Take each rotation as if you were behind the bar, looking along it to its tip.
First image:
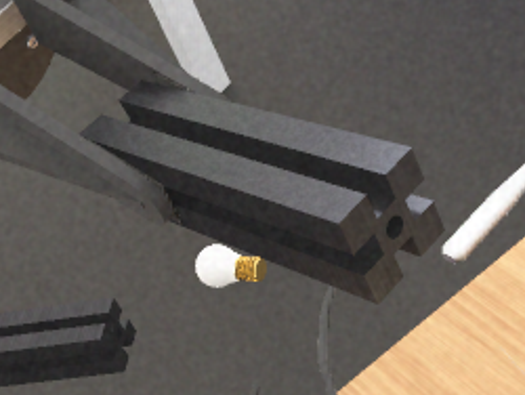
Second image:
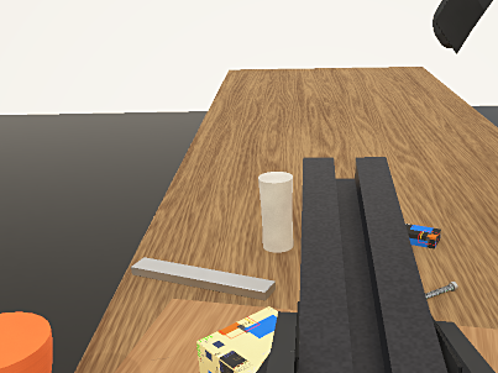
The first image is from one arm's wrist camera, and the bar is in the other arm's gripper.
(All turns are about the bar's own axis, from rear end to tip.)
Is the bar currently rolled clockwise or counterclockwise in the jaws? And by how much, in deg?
counterclockwise, 4 deg
